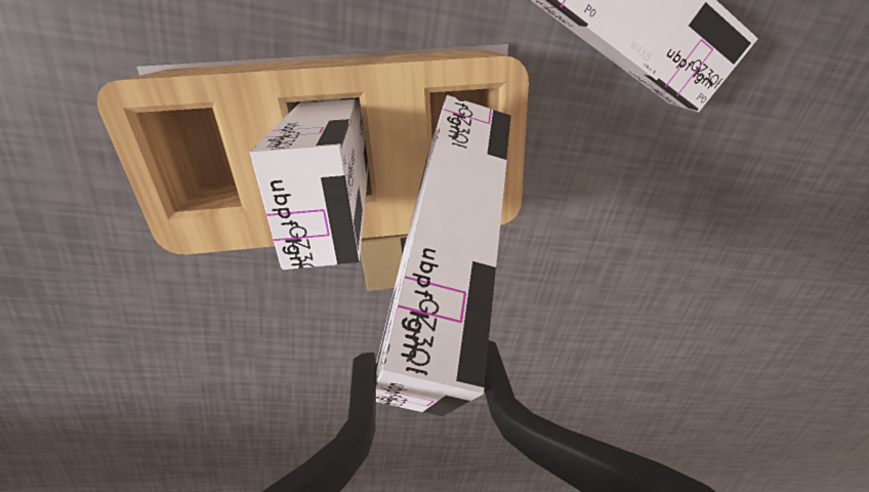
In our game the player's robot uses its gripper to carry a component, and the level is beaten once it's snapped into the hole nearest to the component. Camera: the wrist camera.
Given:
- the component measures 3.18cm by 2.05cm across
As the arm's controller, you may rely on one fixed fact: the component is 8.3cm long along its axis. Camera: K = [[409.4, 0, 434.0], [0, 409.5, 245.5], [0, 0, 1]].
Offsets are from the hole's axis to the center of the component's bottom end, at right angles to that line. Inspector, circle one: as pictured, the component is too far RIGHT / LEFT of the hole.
Left
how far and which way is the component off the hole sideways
3 mm left
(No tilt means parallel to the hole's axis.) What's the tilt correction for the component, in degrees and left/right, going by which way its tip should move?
15° left
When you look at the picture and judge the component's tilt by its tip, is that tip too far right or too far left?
The tip is too far right.
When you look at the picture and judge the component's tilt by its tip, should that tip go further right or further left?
The tip should go further left.
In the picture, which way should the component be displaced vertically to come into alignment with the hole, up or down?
Down
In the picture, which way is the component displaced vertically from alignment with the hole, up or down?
Up
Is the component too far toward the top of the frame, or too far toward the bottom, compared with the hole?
Too far toward the top
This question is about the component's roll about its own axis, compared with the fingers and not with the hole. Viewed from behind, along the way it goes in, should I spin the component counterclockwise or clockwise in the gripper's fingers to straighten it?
counterclockwise
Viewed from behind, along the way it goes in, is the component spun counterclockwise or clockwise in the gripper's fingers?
clockwise
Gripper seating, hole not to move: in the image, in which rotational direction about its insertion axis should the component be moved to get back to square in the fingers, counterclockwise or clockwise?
Counterclockwise
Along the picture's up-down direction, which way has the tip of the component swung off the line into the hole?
Upward
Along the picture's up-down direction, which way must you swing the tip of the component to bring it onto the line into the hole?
Downward
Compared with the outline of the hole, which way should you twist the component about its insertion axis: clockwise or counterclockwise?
Twist it counterclockwise.
